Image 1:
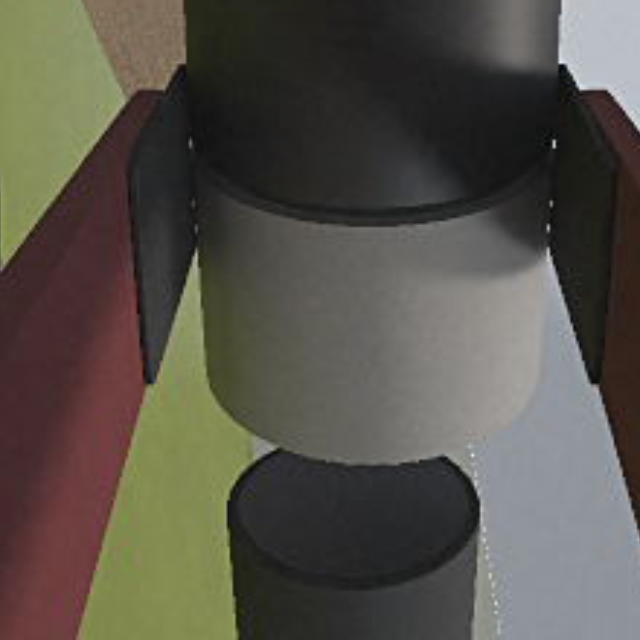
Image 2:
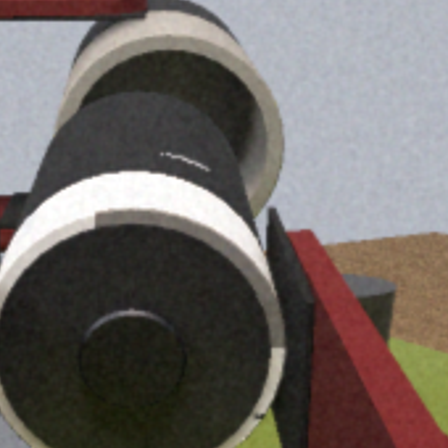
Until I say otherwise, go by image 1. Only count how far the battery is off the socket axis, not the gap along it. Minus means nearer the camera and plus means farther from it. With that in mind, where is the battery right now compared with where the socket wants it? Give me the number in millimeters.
-4 mm
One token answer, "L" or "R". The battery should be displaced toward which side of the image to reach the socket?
R
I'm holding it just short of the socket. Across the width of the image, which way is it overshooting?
To the left.
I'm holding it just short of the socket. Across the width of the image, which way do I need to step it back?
To the right.
